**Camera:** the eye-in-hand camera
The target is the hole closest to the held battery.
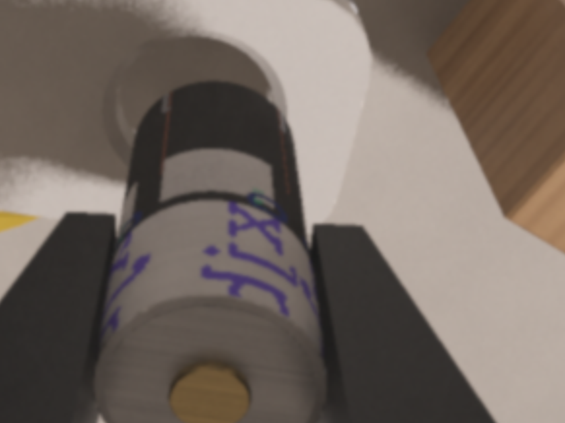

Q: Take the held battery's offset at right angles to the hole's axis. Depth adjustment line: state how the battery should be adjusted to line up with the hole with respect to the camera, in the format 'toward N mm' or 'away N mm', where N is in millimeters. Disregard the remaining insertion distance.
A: toward 3.9 mm
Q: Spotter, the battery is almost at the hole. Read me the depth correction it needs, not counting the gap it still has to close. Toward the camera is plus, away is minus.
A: +3.9 mm
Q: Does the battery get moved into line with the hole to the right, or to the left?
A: left
